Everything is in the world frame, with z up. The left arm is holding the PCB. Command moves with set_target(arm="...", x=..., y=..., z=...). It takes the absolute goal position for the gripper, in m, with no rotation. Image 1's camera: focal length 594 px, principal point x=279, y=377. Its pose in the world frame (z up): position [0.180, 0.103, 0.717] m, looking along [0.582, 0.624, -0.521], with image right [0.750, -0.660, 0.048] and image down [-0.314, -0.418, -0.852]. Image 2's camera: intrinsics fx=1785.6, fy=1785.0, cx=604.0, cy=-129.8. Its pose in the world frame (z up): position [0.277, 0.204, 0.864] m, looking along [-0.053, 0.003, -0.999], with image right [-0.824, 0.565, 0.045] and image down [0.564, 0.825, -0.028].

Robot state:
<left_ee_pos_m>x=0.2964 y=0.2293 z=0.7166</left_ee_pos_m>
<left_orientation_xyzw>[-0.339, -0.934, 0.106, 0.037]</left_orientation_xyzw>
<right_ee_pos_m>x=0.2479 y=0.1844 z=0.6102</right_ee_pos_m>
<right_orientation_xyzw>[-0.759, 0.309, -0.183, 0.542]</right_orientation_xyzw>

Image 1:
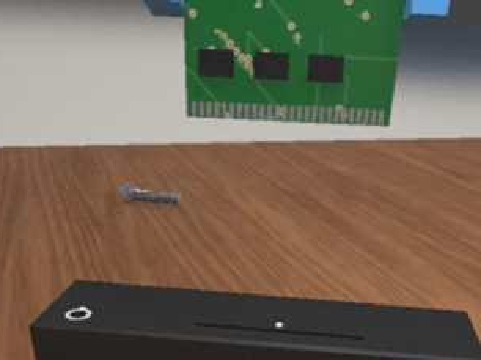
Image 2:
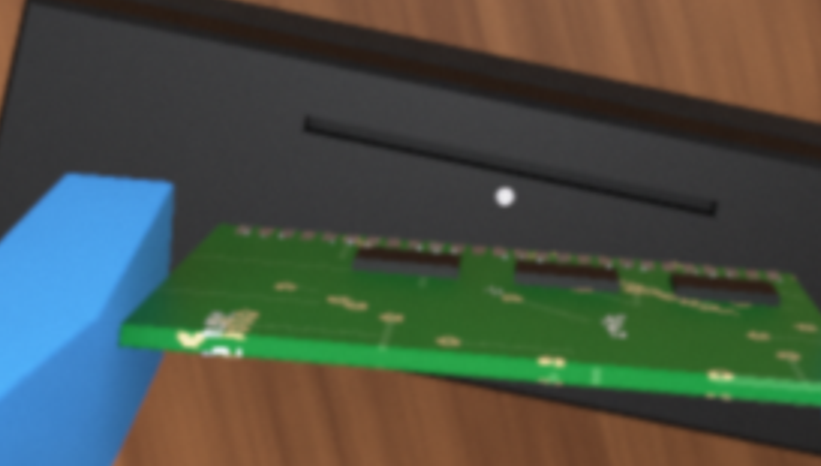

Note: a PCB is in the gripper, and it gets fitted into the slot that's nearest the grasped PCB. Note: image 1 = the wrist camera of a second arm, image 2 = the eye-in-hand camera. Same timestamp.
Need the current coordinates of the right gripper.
x=0.2479 y=0.1844 z=0.6102
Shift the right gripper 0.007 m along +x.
set_target(arm="right", x=0.2549, y=0.1844, z=0.6102)
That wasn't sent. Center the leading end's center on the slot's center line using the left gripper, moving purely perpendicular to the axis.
set_target(arm="left", x=0.2965, y=0.2294, z=0.7166)
